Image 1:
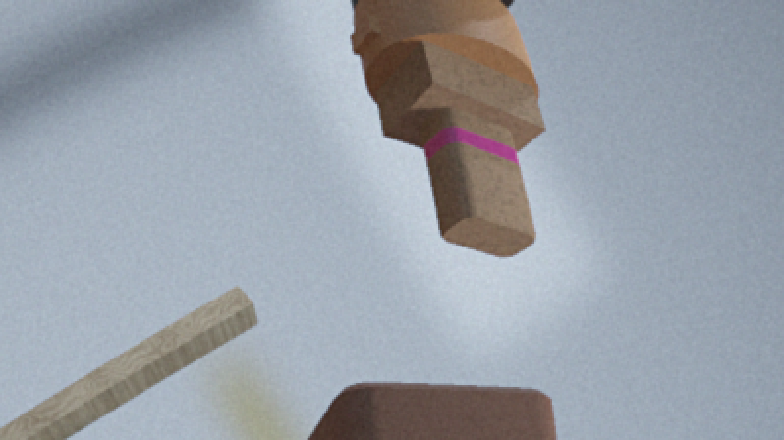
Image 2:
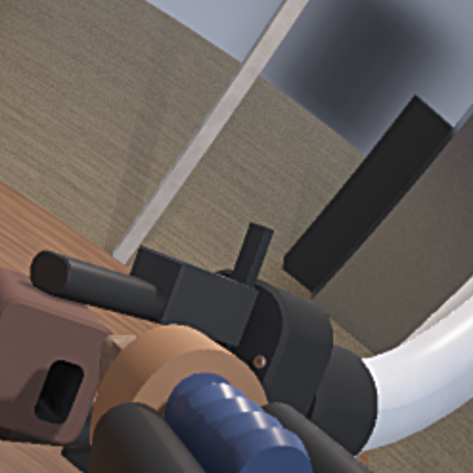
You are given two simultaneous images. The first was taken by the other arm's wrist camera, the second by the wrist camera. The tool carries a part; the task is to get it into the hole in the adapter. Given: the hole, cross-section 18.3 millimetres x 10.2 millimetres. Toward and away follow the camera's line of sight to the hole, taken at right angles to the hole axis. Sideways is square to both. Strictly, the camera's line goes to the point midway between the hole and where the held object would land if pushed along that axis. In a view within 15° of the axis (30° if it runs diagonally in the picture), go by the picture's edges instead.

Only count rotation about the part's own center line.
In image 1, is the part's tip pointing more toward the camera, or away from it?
toward
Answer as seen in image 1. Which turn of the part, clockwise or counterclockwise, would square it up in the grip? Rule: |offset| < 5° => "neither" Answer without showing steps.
neither
